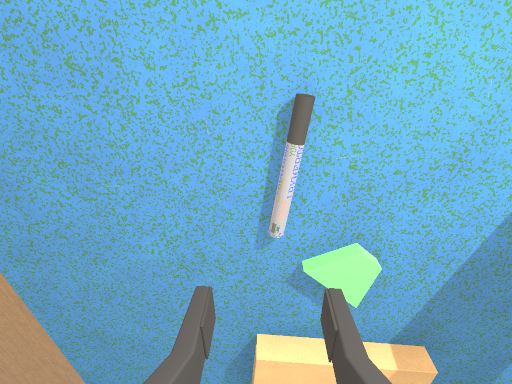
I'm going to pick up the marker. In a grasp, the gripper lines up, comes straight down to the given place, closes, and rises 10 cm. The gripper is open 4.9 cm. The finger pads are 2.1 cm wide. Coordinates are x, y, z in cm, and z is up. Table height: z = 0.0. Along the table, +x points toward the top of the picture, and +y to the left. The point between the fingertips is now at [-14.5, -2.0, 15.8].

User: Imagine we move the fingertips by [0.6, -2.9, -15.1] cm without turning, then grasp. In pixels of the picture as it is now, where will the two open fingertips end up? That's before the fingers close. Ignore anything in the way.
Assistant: [271, 165] and [324, 165]

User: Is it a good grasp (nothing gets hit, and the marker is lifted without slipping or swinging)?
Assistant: Yes.

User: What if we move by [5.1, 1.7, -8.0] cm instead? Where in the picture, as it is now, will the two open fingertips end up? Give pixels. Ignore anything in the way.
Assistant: [203, 141] and [281, 141]

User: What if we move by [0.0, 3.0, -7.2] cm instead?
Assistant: [189, 216] and [259, 216]
